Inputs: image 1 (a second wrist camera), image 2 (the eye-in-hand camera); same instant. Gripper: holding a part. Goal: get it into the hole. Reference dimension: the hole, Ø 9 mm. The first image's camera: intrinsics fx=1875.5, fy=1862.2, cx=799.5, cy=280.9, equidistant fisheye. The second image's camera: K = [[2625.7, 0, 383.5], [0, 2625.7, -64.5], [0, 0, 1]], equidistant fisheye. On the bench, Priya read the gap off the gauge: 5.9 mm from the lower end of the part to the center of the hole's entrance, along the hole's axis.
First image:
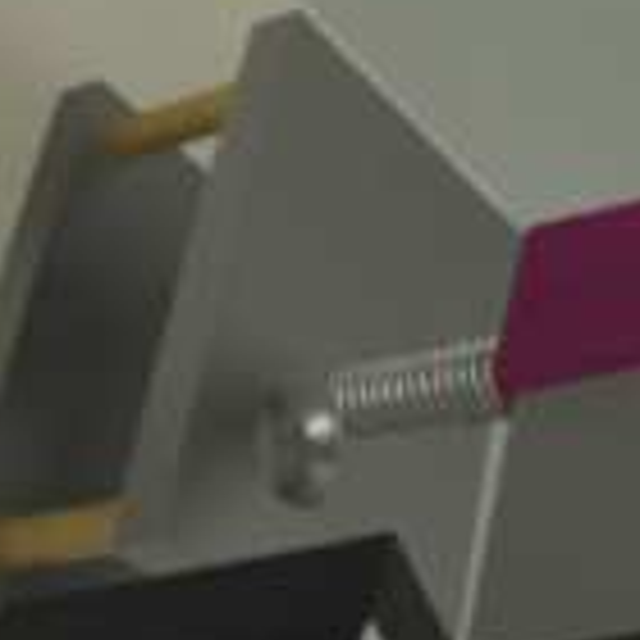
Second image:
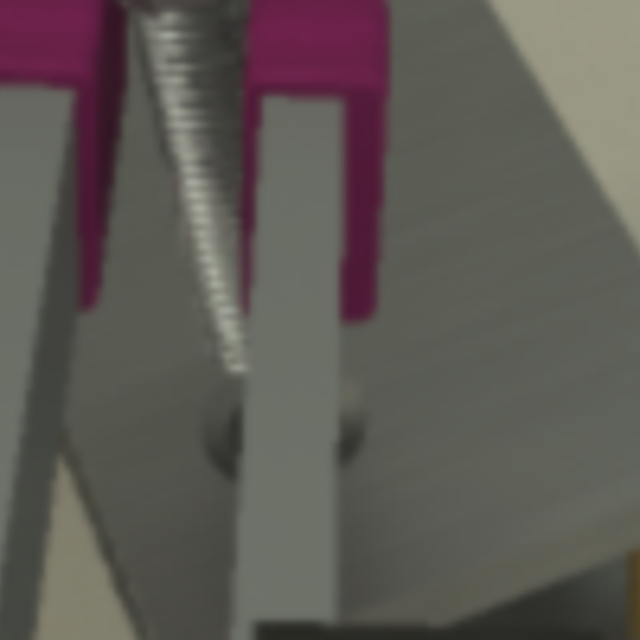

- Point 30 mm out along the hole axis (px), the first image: x=556, y=400
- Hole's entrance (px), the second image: x=283, y=422
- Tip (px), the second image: x=258, y=339

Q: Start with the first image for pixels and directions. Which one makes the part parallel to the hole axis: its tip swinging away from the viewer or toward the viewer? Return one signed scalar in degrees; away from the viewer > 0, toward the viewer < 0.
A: 0.0
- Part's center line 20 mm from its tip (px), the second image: x=224, y=166

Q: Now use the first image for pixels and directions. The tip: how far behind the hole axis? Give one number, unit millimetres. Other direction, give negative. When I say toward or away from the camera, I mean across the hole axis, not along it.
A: 2.1

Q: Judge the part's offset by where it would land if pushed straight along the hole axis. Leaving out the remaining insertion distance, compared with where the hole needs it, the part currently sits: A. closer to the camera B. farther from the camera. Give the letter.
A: B
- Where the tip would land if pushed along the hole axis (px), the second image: x=267, y=385
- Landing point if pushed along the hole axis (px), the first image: x=304, y=415

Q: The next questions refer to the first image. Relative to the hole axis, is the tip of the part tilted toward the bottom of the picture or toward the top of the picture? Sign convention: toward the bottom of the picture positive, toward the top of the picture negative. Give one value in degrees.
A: 0.0
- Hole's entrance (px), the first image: x=297, y=447
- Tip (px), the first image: x=351, y=406
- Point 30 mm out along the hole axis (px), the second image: x=234, y=166

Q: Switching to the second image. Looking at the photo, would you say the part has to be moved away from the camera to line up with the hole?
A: No

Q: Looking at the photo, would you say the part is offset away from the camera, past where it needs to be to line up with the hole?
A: Yes
